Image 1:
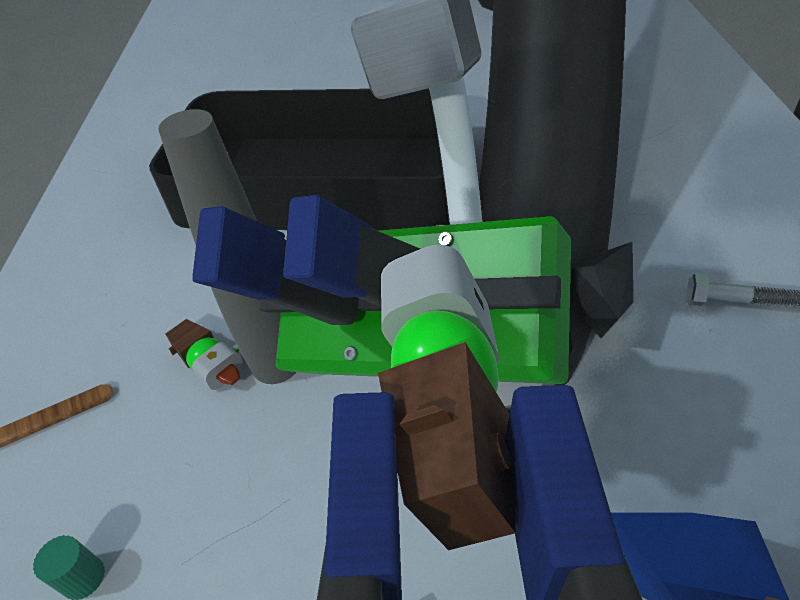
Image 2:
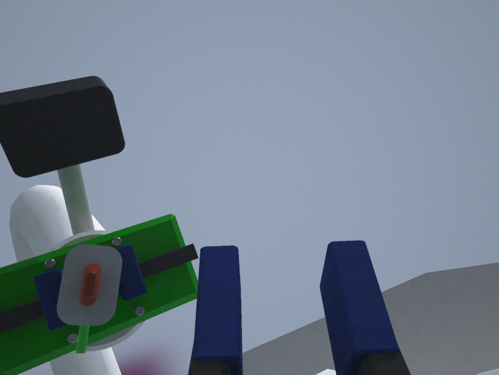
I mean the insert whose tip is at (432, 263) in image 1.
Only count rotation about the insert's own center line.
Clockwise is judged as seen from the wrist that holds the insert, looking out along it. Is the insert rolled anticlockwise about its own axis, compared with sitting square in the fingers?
yes
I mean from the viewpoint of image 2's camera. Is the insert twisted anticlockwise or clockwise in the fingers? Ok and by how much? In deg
25° clockwise
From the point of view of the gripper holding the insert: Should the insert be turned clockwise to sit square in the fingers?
yes
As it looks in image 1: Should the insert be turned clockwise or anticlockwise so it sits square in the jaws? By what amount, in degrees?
25° clockwise
